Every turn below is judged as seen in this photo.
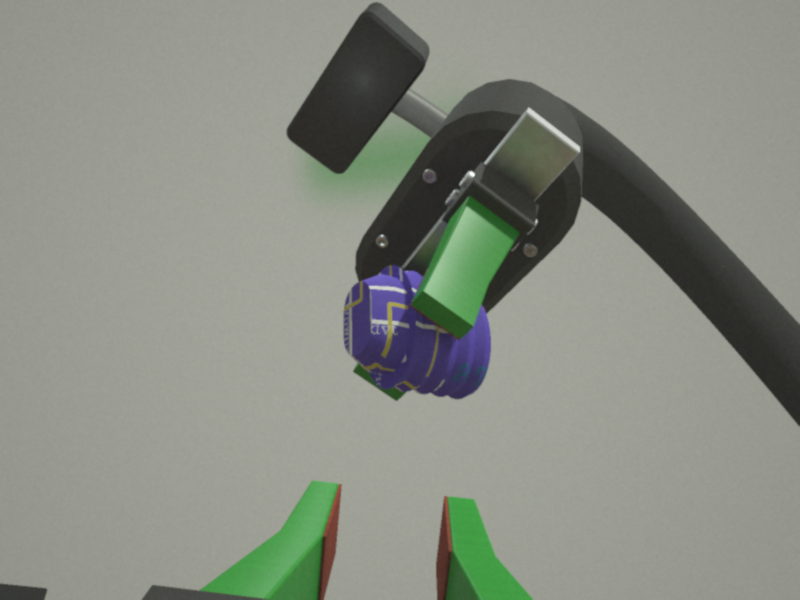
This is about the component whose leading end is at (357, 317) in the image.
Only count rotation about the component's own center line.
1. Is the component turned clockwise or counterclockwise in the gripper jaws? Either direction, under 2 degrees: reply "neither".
clockwise
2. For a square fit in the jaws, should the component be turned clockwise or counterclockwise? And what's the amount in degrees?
counterclockwise, 17 degrees
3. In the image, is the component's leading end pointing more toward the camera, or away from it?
toward
